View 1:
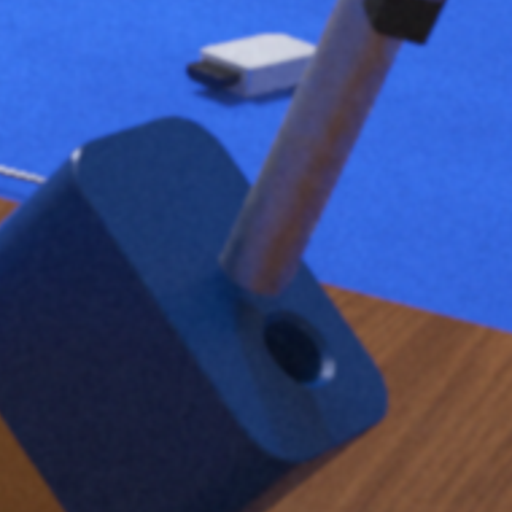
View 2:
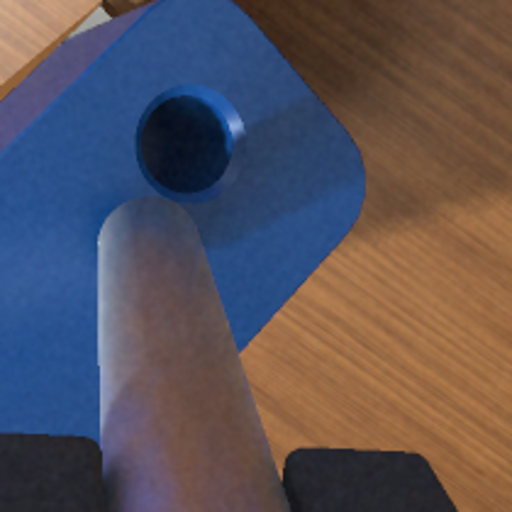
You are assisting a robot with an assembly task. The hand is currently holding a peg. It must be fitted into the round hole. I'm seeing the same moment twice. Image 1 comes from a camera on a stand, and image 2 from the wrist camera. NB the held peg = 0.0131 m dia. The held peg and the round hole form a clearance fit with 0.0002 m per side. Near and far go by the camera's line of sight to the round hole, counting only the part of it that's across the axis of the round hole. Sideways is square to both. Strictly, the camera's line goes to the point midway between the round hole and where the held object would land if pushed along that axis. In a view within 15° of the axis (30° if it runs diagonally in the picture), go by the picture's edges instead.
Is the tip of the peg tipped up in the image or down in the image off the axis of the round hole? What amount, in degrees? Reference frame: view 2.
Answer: Up, 15 degrees

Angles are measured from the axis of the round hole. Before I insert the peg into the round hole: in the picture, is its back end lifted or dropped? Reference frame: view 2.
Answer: Dropped

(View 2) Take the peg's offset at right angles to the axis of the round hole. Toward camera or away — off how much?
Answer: 7 mm toward the camera.

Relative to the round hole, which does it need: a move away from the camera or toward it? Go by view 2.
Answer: away

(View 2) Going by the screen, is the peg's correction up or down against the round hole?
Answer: The correction is up on the screen.

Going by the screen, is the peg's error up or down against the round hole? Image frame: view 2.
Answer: The error is down on the screen.

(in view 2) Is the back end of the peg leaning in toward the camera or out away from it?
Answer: toward

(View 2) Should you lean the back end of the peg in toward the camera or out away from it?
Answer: away
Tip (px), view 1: (254, 273)
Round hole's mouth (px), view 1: (298, 348)
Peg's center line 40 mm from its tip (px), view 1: (342, 81)
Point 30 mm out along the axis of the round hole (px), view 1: (407, 257)
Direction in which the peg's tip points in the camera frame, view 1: [-0.36, 0.79, 0.50]
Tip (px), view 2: (149, 245)
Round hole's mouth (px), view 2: (191, 144)
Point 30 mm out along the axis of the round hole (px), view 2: (302, 139)
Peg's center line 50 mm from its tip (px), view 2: (181, 441)
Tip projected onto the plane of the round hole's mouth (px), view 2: (137, 243)
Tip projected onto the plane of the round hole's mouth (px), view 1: (238, 286)
